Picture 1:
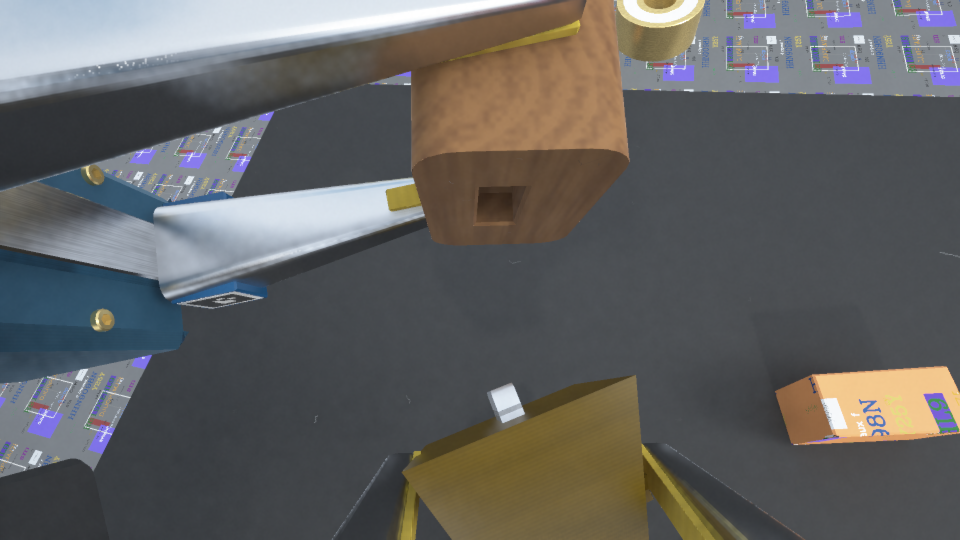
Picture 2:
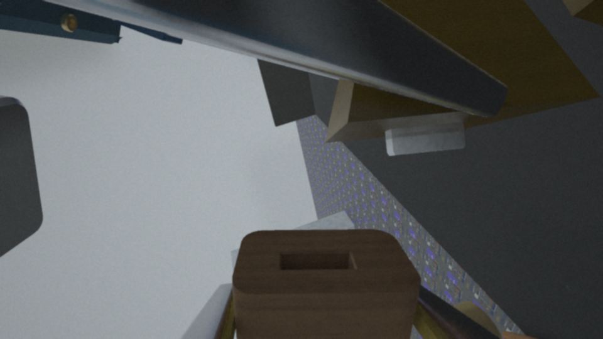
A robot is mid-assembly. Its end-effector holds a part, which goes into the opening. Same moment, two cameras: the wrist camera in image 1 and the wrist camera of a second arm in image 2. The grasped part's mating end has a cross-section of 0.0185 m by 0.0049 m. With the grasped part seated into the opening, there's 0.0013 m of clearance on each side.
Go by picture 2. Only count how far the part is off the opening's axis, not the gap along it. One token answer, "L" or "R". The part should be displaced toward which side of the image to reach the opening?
L
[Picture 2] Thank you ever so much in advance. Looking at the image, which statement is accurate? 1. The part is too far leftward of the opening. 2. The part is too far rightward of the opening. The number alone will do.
2
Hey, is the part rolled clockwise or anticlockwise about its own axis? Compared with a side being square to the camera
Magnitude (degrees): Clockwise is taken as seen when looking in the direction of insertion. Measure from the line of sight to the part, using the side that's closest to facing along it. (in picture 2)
anticlockwise, 25°
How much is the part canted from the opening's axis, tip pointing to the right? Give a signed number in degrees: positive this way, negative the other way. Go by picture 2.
+11
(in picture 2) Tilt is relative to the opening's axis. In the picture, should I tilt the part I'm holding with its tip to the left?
Yes
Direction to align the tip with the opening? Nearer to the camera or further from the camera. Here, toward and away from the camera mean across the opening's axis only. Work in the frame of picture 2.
nearer
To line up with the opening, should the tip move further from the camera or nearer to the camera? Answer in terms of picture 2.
nearer
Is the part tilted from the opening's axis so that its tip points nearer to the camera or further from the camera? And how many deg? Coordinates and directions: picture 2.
nearer, 17°
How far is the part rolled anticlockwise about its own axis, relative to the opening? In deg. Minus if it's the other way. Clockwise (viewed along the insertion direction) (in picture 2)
-1
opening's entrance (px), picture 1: [498, 208]
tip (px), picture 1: [498, 387]
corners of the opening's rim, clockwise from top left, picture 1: [479, 188], [527, 187], [513, 224], [476, 225]
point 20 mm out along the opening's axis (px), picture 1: [503, 321]
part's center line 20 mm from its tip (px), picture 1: [533, 478]
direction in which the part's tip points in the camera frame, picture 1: [-0.36, -0.90, 0.25]
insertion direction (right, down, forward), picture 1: [-0.03, -0.98, 0.17]
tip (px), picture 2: [425, 152]
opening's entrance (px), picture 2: [316, 259]
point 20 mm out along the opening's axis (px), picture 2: [319, 198]
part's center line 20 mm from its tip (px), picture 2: [417, 76]
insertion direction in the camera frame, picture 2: [-0.01, 0.94, 0.33]
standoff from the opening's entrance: 33.2 mm
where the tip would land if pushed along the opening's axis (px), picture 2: [407, 257]
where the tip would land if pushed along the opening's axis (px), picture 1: [492, 244]
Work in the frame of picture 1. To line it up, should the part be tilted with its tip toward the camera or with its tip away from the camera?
Tilt it 5° with its tip toward the camera.
